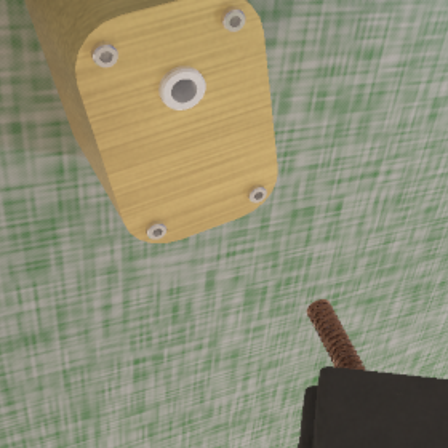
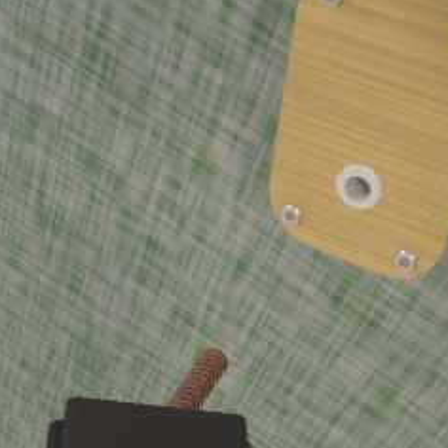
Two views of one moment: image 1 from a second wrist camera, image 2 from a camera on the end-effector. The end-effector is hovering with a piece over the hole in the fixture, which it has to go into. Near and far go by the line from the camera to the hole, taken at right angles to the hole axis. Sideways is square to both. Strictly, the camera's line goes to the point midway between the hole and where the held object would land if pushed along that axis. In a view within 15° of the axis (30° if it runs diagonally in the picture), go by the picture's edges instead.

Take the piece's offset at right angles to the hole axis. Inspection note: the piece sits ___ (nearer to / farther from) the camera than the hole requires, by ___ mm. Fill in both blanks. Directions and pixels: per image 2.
Nearer to, 3.2 mm
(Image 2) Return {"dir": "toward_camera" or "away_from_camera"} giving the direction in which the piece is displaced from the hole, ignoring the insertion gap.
{"dir": "toward_camera"}
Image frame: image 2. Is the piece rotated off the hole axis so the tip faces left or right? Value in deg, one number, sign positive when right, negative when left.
-4
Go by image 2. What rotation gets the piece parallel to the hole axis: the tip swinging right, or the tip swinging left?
right
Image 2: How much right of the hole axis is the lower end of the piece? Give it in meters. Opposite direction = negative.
0.0000
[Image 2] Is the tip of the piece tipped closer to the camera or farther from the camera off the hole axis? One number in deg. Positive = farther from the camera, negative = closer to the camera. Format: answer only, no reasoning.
4
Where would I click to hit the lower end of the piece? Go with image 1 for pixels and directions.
(317, 307)
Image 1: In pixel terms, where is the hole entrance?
(184, 91)
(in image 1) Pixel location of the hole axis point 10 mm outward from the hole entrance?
(207, 124)
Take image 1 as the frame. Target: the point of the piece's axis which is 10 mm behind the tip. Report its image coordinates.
(344, 357)
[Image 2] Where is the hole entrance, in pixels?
(357, 189)
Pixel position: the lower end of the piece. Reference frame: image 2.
(216, 358)
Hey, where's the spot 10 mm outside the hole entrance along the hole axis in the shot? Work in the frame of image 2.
(333, 218)
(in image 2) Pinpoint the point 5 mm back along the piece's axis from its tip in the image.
(200, 381)
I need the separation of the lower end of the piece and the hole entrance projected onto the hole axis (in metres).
0.0518
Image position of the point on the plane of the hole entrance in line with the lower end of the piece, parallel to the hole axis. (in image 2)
(367, 177)
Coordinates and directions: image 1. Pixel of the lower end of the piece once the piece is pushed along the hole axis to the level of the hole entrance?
(180, 106)
